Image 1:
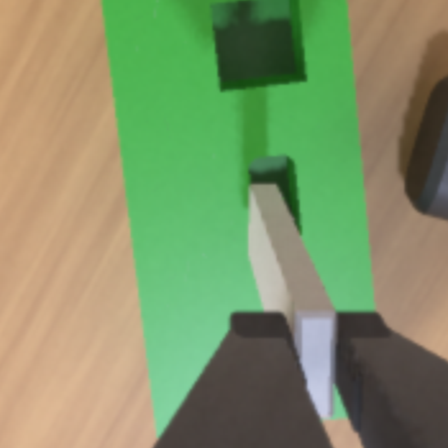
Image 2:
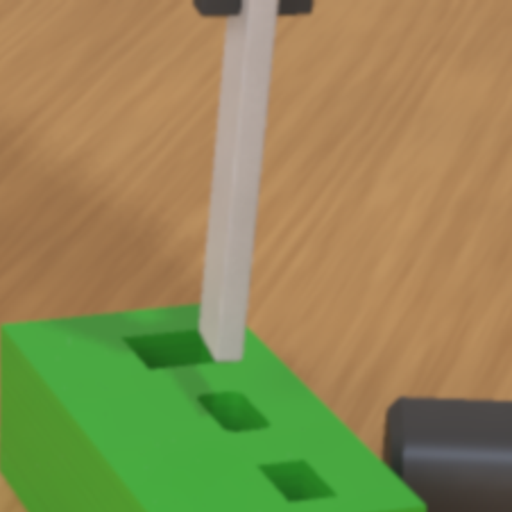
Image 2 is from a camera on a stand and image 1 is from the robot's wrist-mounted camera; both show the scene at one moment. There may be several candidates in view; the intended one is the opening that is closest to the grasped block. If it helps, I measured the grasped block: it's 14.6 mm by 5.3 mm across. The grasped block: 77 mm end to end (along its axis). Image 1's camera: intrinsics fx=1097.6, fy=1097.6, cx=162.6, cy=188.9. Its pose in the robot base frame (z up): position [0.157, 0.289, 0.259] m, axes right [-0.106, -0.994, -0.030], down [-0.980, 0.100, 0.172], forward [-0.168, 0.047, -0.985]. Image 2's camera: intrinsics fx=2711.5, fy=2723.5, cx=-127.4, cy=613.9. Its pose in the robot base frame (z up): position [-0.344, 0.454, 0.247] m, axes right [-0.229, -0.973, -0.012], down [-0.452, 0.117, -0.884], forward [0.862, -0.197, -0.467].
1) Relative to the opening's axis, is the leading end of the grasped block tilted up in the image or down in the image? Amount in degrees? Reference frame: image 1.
Up, 3 degrees

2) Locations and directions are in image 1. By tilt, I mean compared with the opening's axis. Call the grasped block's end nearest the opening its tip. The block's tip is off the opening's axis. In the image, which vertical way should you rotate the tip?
Down

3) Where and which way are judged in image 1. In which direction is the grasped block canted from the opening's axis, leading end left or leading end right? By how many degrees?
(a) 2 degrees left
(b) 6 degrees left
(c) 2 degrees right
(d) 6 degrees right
a

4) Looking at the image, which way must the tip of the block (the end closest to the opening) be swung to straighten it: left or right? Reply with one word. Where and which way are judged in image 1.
right

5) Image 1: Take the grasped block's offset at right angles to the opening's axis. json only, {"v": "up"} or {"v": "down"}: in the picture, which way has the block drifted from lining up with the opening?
{"v": "down"}

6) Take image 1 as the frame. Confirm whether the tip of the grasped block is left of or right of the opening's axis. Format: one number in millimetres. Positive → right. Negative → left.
-4

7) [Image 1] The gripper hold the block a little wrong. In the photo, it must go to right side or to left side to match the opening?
Right side

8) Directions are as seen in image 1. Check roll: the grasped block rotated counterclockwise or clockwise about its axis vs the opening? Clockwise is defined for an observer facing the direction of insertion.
Clockwise

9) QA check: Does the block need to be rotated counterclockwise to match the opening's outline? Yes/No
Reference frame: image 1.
Yes
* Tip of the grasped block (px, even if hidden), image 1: (262, 219)
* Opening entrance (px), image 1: (275, 201)
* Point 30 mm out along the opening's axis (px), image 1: (287, 231)
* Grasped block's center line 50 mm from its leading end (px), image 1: (291, 299)
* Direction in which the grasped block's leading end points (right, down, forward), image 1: [0.00, -0.22, 0.98]
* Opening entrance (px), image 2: (233, 411)
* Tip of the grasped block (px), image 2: (220, 348)
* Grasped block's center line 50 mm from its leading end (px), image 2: (243, 97)
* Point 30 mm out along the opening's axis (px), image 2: (241, 265)
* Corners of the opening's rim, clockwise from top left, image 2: (192, 395), (239, 389), (274, 427), (226, 433)
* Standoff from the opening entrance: 14 mm
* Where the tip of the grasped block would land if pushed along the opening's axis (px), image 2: (216, 414)
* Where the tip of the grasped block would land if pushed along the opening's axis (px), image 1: (258, 206)

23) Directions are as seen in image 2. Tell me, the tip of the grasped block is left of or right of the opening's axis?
Left
